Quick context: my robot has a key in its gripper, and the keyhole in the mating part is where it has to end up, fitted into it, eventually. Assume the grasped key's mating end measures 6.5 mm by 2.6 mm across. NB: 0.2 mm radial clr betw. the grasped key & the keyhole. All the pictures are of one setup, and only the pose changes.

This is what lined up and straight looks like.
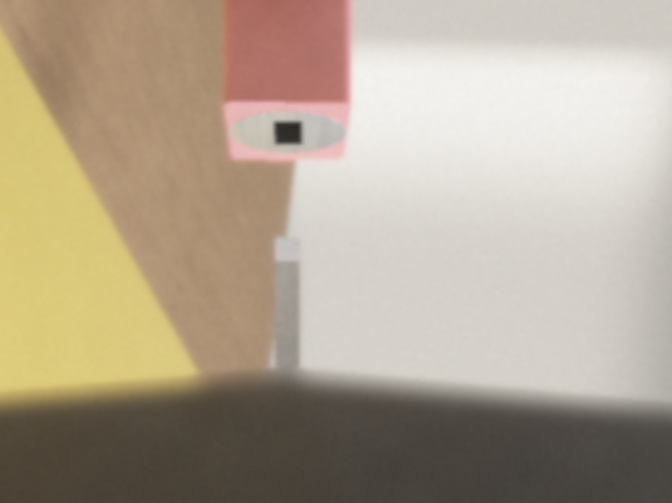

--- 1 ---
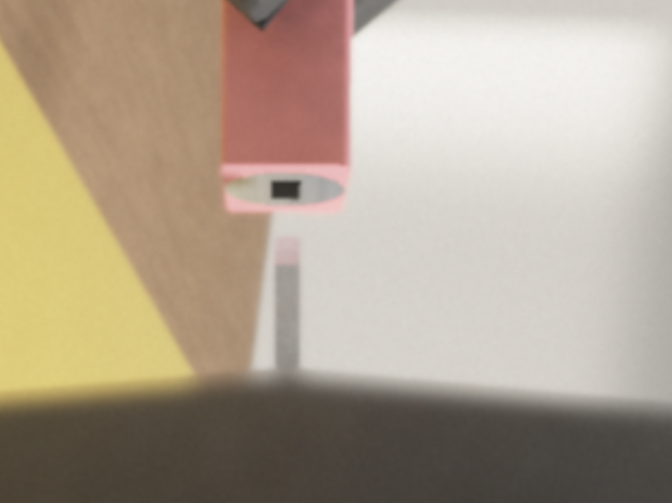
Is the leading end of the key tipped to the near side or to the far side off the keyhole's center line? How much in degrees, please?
Near side, 8°

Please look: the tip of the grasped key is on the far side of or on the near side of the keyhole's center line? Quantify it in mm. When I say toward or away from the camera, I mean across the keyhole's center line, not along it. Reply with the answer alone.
Near side, 3 mm

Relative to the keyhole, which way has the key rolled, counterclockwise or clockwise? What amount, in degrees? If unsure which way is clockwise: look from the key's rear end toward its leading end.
Counterclockwise, 1°

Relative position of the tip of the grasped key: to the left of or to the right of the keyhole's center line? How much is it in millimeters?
0 mm

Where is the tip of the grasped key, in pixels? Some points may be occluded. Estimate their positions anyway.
[287, 237]

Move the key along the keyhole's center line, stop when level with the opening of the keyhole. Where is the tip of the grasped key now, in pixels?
[287, 181]

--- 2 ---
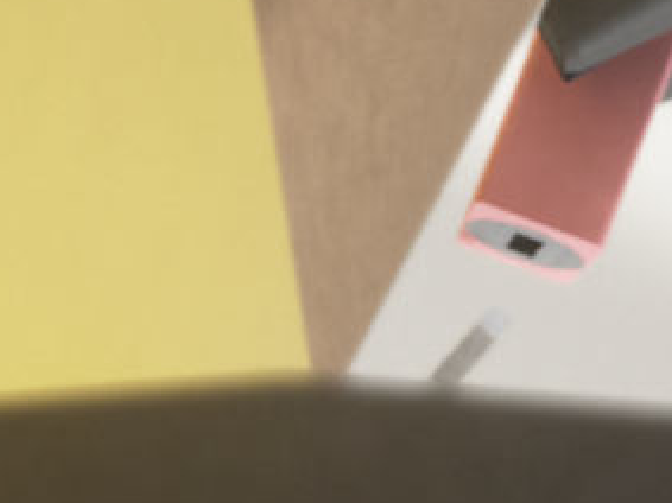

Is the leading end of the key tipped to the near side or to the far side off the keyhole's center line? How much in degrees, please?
0°

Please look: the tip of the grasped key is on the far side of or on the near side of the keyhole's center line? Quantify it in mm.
Far side, 5 mm

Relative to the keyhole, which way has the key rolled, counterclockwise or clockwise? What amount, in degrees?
Clockwise, 1°

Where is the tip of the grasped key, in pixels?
[502, 312]

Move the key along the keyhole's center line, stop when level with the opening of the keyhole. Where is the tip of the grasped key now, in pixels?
[522, 257]

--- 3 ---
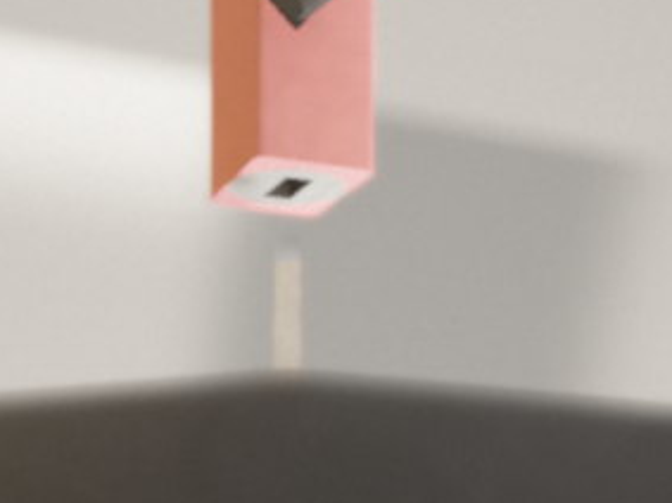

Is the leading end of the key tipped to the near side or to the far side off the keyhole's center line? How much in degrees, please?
0°

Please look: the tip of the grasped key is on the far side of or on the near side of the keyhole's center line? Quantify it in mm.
0 mm

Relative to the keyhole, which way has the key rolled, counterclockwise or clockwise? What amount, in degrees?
Counterclockwise, 21°

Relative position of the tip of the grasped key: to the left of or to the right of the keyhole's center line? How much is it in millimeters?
0 mm

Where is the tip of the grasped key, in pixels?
[287, 239]

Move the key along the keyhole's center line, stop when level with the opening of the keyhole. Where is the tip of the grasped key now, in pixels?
[287, 188]

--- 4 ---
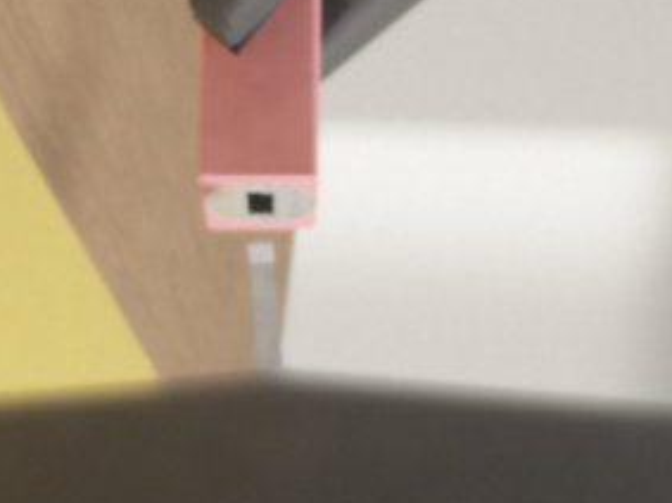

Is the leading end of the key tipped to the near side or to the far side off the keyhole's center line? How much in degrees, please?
Far side, 2°

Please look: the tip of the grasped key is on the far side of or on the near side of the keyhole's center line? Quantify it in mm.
Near side, 3 mm

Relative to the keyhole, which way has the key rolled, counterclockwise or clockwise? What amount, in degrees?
0°

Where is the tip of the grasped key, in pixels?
[260, 246]

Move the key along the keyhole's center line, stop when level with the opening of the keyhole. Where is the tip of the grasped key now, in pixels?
[260, 193]

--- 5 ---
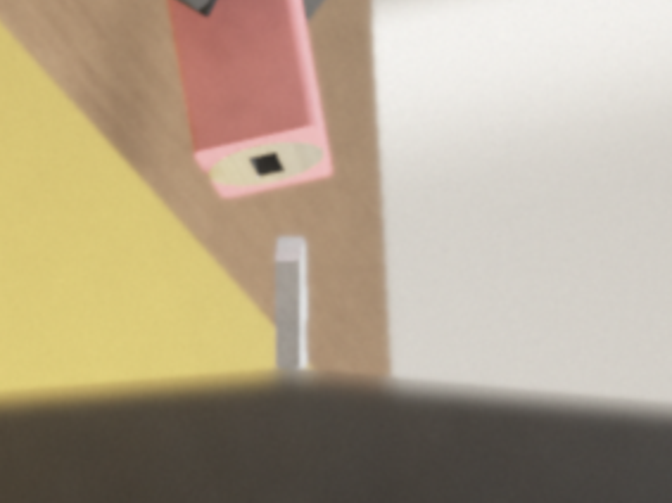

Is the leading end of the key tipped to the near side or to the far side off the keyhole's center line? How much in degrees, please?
Far side, 1°

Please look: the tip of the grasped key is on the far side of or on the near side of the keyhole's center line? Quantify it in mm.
Near side, 1 mm

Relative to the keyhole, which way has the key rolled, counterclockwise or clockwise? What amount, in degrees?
Clockwise, 2°

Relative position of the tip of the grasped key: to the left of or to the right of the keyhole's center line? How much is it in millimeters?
Right, 1 mm

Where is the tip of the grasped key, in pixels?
[291, 239]

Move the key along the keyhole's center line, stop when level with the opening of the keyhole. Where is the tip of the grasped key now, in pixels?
[277, 160]

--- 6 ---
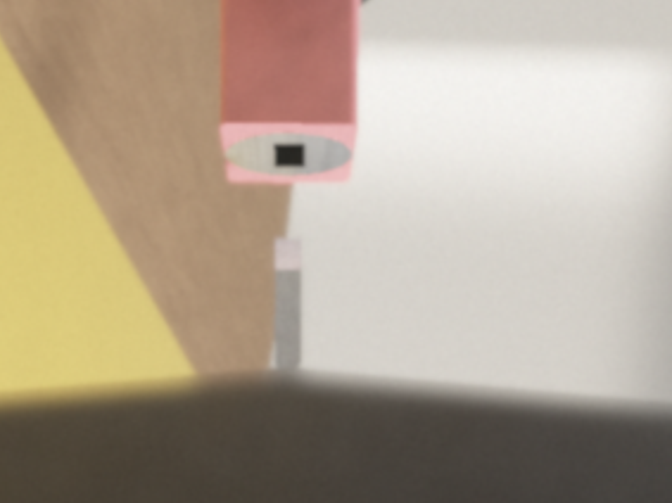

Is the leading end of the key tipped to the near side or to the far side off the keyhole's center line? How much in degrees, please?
Near side, 13°

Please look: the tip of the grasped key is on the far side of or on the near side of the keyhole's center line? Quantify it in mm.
Far side, 2 mm

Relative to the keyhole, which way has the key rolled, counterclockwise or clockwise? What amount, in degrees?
0°

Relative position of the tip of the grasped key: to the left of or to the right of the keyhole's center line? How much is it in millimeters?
0 mm

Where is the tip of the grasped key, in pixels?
[288, 238]

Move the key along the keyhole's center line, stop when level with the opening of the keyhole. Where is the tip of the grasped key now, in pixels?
[288, 161]
